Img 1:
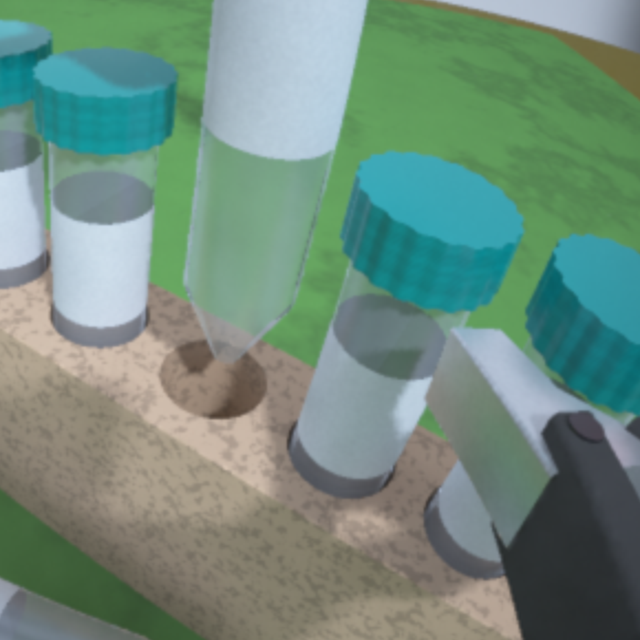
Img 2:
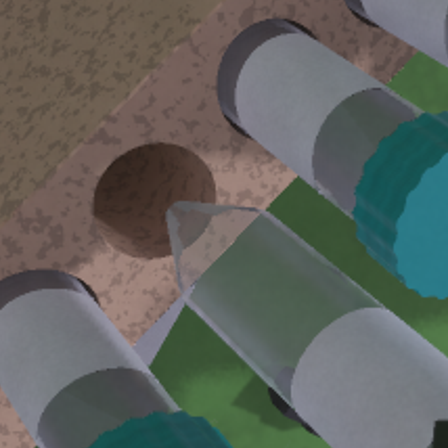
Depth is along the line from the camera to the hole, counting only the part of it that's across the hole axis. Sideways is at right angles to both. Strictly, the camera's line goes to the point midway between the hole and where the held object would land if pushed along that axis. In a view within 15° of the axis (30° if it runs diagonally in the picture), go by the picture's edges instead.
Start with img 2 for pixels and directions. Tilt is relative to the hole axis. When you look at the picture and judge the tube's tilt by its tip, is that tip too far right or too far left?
The tip is too far left.
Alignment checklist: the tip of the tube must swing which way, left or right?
right
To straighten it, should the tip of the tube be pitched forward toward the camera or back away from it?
The tip should be pitched back away from the camera.
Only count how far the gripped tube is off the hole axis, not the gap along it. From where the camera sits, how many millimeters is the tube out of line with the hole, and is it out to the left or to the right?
1.5 mm, to the right
